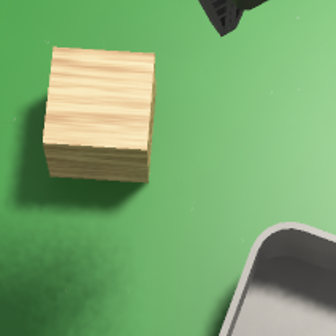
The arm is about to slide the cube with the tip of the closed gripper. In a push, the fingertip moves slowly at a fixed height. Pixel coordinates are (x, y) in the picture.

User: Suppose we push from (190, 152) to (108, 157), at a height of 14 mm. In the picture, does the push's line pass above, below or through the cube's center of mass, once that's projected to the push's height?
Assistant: Below it

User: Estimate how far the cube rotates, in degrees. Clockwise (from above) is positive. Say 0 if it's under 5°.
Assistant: 42
